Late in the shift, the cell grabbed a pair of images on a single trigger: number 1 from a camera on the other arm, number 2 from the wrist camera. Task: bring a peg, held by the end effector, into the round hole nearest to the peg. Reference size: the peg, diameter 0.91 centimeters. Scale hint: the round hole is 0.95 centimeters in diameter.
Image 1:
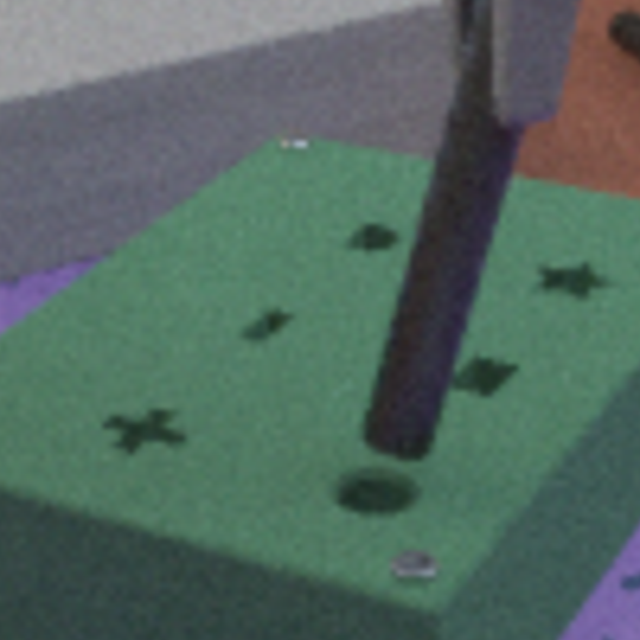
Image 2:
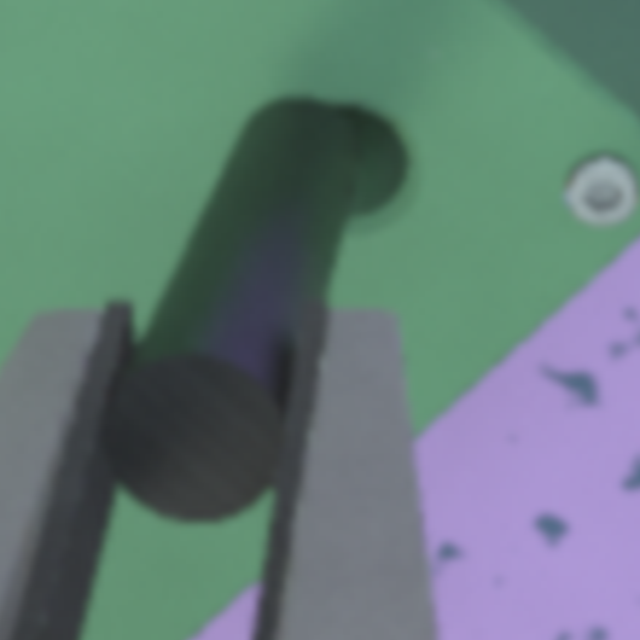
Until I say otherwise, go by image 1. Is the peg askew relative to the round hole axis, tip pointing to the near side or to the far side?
near side
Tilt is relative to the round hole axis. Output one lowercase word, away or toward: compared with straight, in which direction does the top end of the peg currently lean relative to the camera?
away
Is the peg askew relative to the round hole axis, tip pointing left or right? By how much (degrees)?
left, 13 degrees
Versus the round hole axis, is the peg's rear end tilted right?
yes
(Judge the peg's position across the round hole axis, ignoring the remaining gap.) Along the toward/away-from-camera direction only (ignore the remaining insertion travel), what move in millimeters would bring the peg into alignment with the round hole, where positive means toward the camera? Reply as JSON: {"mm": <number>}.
{"mm": 3.7}
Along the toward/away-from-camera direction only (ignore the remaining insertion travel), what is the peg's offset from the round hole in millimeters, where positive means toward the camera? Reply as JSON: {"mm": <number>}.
{"mm": -3.7}
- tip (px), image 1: (395, 442)
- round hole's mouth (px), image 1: (375, 491)
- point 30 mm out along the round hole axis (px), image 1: (381, 267)
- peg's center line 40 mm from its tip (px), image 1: (482, 133)
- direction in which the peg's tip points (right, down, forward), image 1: [-0.21, 0.84, 0.50]
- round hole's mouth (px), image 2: (344, 168)
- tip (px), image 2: (298, 157)
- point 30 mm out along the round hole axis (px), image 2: (312, 391)
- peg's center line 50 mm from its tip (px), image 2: (209, 398)
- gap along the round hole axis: 4.8 mm
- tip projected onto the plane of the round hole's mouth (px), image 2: (304, 126)
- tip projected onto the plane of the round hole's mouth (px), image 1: (394, 476)
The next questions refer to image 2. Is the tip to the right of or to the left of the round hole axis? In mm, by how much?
left, 3.4 mm
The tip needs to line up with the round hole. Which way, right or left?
right
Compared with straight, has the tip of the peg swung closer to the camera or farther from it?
farther
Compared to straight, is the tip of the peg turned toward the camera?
No
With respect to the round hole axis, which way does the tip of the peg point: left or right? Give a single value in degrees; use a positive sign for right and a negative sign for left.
+2
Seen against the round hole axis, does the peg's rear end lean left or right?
left
